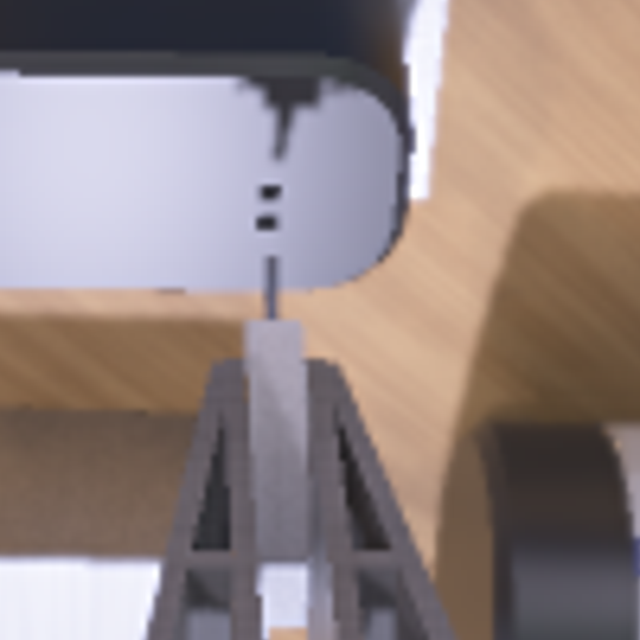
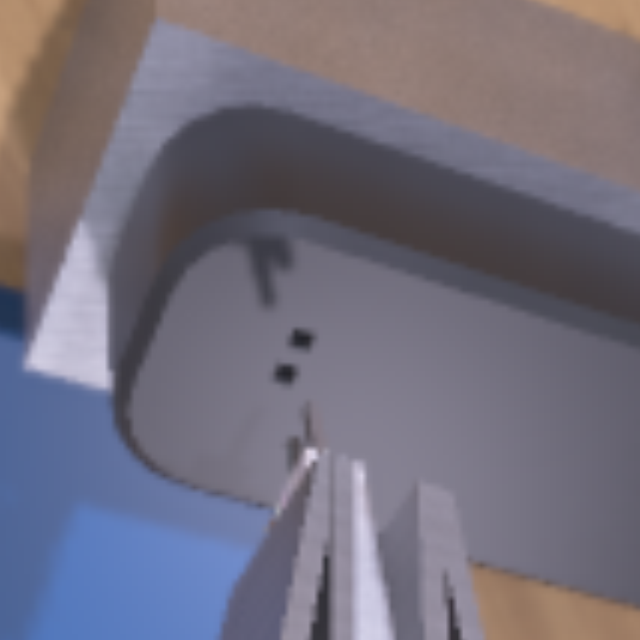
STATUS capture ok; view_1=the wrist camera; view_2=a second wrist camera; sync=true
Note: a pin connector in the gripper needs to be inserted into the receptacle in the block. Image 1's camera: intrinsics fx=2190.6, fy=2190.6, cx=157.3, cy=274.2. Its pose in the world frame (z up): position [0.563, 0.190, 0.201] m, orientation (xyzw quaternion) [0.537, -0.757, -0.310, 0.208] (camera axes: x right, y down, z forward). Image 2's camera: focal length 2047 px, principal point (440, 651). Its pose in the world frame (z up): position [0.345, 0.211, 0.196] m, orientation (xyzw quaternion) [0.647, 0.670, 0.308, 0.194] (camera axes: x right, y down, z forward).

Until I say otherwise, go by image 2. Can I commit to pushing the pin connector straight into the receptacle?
Yes. It's lined up and straight, so guide it straight in.
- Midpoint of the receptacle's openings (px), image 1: (268, 207)
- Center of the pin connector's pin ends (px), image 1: (270, 276)
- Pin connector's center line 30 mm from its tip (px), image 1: (278, 549)
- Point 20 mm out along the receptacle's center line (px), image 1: (273, 369)
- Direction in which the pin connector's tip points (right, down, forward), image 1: [0.02, -0.69, 0.72]
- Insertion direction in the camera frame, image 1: [0.02, -0.69, 0.72]
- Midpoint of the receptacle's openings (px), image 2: (293, 357)
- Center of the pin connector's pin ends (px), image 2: (302, 425)
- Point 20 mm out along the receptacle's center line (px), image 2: (316, 508)
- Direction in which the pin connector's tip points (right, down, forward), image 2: [-0.14, -0.66, 0.74]
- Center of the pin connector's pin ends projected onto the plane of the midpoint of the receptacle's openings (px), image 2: (292, 359)
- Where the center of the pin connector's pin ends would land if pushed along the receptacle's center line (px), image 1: (268, 205)
